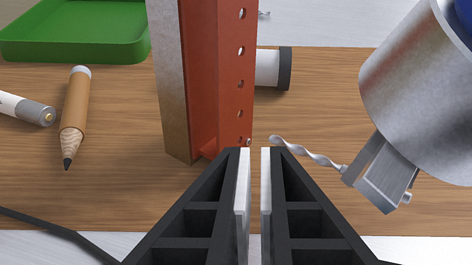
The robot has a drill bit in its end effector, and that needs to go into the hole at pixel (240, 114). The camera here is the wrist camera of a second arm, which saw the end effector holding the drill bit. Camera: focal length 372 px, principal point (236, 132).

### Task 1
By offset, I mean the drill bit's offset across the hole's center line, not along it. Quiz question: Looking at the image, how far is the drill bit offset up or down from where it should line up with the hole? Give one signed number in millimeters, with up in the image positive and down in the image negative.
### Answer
-5 mm
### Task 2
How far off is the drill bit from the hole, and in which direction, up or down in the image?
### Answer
5 mm down
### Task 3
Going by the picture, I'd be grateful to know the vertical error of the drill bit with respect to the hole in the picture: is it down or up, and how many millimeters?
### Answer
Down, 5 mm
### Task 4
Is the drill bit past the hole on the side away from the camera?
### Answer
Yes
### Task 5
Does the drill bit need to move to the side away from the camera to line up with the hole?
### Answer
No
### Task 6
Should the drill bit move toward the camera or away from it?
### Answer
toward
